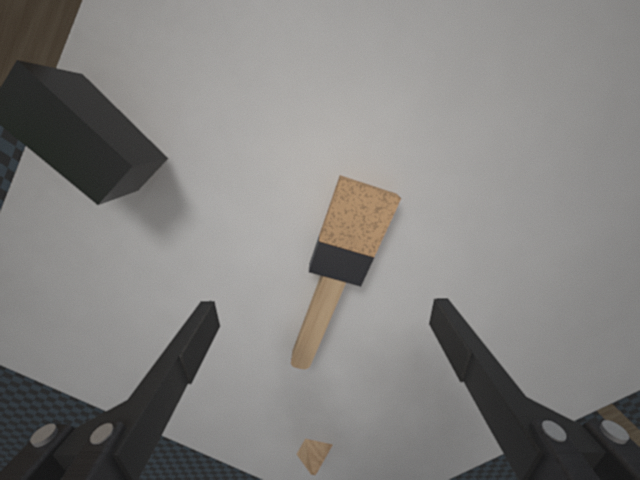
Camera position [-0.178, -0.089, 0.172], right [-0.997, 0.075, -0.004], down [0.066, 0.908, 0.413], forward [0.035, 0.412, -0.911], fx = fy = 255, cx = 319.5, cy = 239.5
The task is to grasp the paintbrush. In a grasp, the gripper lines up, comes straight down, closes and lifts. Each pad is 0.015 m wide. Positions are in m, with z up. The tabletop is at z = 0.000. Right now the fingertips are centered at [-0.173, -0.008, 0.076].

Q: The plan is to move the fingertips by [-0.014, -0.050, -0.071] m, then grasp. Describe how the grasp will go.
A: A finger catches its edge, and pushes it aside.

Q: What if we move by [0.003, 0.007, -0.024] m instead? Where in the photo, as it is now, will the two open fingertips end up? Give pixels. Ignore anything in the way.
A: [230, 295] and [406, 293]

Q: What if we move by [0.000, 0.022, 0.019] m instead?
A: [214, 380] and [442, 378]

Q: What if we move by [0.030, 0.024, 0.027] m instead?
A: [139, 405] and [377, 403]

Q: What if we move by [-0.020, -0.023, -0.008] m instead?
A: [254, 259] and [472, 256]
